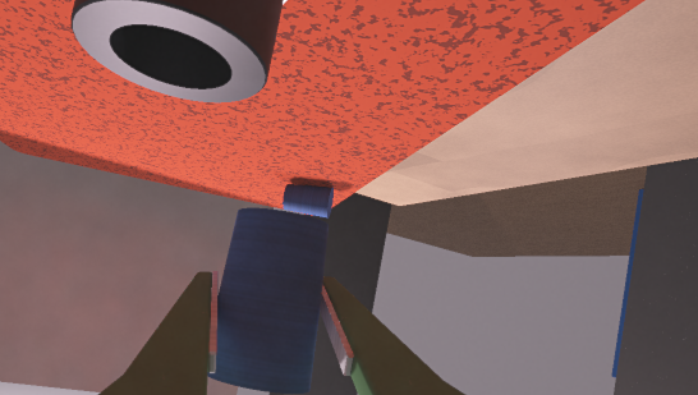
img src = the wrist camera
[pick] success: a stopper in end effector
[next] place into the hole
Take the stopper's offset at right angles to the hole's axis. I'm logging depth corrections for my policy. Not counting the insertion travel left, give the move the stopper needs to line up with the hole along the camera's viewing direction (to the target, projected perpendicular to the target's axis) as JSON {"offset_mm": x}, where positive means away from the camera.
{"offset_mm": -14.6}
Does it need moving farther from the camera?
No.
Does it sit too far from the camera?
Yes.
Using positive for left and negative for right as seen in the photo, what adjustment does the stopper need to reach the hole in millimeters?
+26.8 mm
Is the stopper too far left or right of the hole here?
right
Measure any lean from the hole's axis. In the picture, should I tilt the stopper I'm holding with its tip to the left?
No
